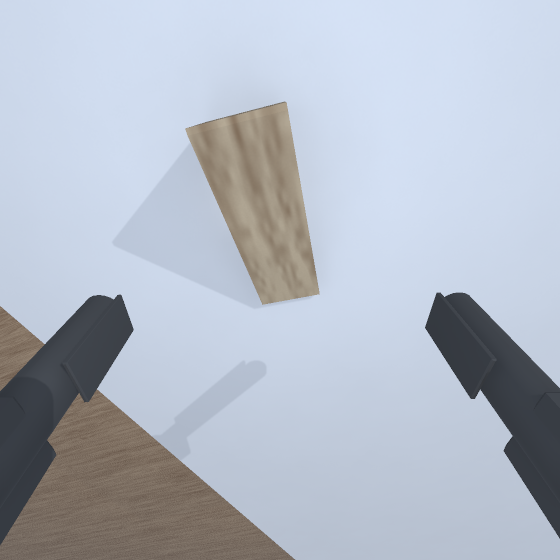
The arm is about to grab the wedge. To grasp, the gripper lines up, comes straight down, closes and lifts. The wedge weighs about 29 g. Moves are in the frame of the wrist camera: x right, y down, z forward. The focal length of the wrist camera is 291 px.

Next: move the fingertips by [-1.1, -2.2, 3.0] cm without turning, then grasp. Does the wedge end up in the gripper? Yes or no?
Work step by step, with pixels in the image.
Open fingertips: [138, 257] and [372, 255]
Their height above the table: 1.1 cm
Way in: clear.
The fingers overlap it by 0.6 cm from their tips.
Width at the pads: 3.1 cm
Once gripped, the pads press on it about 10° from head-on.
Weight: about 29 g
Center of mass: [264, 200], 2.5 cm horizontally from the middle of where it's gripped
The pads can hold that.
Answer: Yes
